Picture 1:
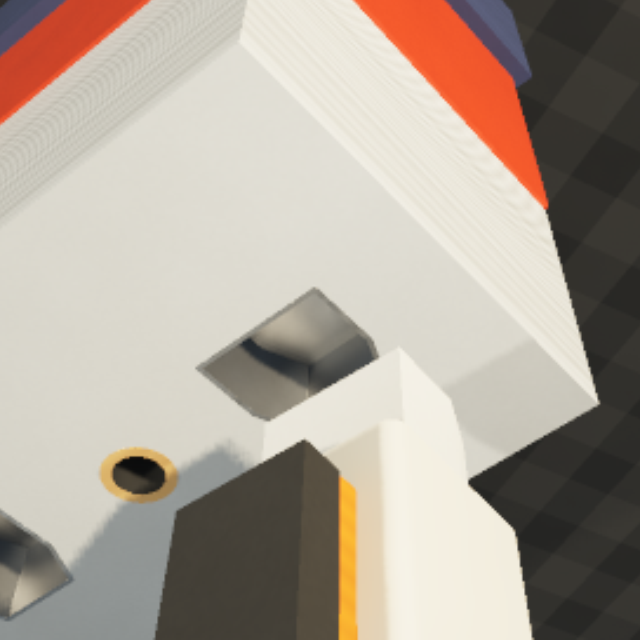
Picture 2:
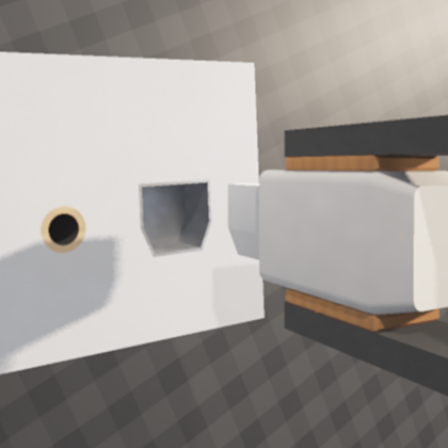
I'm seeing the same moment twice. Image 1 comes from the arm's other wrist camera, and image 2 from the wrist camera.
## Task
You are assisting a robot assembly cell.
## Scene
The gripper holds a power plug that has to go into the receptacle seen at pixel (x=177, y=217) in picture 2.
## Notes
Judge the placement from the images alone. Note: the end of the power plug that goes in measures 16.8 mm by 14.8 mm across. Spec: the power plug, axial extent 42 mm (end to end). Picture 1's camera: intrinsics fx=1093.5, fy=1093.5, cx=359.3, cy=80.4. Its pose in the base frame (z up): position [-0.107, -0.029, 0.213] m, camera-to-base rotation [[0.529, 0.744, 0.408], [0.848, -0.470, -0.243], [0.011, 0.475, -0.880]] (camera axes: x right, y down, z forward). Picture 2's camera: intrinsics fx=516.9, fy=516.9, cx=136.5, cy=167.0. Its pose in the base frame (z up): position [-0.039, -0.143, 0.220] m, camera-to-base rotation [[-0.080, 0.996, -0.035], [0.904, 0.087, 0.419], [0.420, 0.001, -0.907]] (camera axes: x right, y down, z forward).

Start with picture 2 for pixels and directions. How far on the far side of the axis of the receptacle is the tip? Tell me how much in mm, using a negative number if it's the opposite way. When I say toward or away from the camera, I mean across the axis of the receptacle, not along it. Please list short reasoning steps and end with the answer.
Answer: Picture 2: tip at [259, 217], receptacle at [177, 217]
Picture 1: tip at [374, 427], receptacle at [301, 369]
Let g be the gap along the axis, d the offset away from picture 2's camera, and s the offset downward in picture 2
s ≈ -2.8 mm
In picture 2 it looks 17.3 mm out along the axis: 0.5 g + 0.87 d + 0.02 s = 17.3
In picture 1 it looks 5.4 mm out along the axis: 0.68 g - 0.37 d + 0.63 s = 5.4
Solving: g = 16.3 mm, d = 10.6 mm
=> +10.6
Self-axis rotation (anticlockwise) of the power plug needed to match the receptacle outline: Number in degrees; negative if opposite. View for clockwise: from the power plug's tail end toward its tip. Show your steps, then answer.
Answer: Across its tip, its midline runs from [259, 252] to [259, 183]
Matched to the receptacle, that would run from [261, 252] to [258, 183]
So it's rolled about 3° clockwise
=> +3
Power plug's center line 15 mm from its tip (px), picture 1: [378, 552]
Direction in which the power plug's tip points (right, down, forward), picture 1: [-0.01, -0.48, 0.88]
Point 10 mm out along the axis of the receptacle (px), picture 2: [199, 221]
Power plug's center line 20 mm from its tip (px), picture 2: [331, 228]
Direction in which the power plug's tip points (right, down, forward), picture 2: [-0.42, 0.00, 0.91]
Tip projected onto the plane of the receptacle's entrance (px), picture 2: [217, 211]
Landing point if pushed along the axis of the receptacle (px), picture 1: [371, 320]
